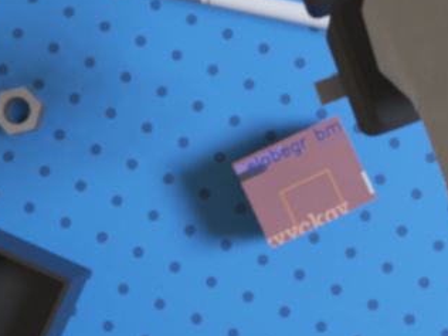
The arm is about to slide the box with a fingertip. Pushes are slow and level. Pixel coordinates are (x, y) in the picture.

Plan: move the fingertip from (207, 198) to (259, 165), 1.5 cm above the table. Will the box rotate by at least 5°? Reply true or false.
true
